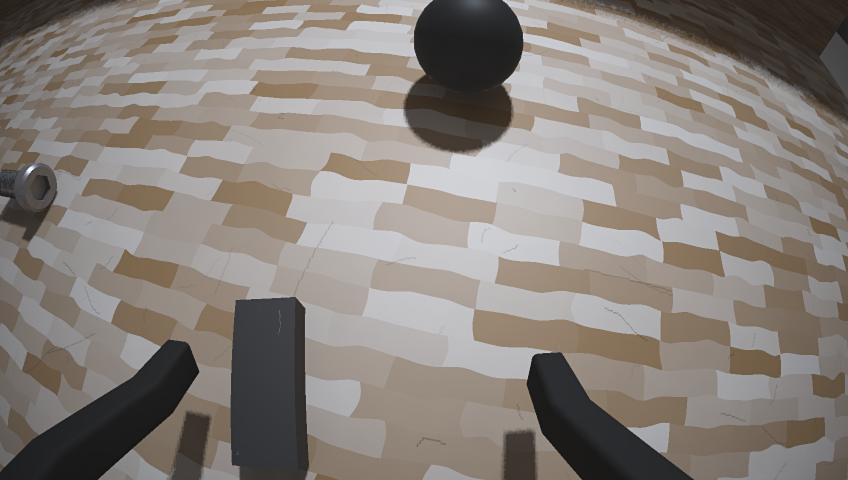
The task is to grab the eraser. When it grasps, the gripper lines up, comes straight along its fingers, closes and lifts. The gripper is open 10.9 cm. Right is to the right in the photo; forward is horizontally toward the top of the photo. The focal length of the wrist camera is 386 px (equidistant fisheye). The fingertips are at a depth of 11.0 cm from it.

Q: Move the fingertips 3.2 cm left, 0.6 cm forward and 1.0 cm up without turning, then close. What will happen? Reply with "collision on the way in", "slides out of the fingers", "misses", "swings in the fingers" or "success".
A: misses

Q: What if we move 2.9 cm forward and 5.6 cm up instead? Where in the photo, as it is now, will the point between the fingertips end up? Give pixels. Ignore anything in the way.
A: (314, 182)

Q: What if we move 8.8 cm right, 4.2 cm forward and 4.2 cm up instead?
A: (661, 181)

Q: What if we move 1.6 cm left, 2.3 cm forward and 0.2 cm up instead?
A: (303, 297)

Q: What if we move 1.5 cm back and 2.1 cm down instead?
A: (358, 422)

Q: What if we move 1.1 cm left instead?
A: (314, 370)
